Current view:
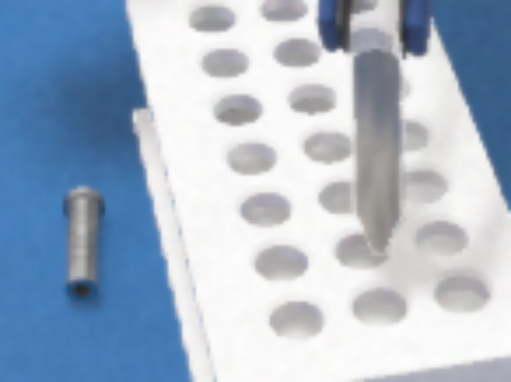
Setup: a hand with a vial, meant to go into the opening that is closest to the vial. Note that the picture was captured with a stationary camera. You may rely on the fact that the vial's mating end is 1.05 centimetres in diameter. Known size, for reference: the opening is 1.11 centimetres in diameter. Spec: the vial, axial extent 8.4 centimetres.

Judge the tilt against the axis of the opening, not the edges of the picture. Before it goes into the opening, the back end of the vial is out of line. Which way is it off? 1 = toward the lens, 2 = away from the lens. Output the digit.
2

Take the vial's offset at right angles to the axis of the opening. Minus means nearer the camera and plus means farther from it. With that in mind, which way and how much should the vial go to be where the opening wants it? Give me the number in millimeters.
+3 mm

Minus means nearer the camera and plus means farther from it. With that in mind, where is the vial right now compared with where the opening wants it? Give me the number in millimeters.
-3 mm

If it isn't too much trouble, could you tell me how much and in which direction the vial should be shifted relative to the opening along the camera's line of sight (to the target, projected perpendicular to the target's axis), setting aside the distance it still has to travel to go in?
3 mm away from the camera

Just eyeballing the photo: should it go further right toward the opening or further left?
It should go further left.

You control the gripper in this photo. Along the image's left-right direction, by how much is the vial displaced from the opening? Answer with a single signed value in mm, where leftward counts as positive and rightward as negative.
-4 mm

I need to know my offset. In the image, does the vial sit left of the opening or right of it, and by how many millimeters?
Right of it, 4 mm
